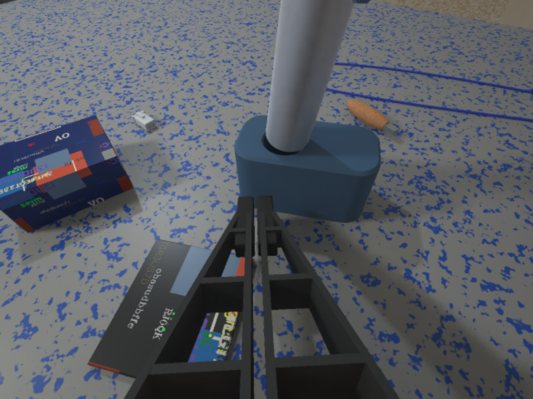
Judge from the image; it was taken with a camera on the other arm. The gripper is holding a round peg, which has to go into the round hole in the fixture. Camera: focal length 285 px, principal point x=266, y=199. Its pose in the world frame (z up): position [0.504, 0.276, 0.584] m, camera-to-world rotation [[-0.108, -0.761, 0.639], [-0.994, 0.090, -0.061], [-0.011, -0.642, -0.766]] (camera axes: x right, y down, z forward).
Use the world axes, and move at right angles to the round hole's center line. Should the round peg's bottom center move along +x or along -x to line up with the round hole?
+x
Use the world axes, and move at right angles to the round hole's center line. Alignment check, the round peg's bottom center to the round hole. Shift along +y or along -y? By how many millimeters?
+y, 1.0 mm
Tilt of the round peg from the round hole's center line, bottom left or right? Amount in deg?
Left, 6°
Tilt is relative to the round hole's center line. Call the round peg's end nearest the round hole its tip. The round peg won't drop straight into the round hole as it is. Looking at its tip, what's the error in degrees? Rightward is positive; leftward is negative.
-6°
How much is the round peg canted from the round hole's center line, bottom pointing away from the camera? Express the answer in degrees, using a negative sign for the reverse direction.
+13
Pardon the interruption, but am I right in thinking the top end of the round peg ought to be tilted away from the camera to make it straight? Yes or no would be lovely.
Yes
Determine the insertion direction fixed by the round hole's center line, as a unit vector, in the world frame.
[0.00, 0.00, -1.00]
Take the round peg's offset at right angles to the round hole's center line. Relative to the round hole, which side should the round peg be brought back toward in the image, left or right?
Left
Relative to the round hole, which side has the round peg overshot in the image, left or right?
Right
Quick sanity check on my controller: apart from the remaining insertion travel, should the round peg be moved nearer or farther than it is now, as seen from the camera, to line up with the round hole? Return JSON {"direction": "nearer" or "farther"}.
{"direction": "farther"}
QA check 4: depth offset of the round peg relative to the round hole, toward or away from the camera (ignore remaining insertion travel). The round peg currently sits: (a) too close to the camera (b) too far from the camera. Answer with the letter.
a
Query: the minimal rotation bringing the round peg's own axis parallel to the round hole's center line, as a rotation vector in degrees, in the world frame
[-4, 14, 0]
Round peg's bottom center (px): x=287, y=133
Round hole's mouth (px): x=284, y=139
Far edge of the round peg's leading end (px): x=289, y=117
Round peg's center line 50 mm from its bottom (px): x=307, y=44
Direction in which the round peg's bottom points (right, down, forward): [-0.08, 0.44, 0.89]
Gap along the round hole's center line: 5.7 mm
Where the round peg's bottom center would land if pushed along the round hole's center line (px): x=287, y=142
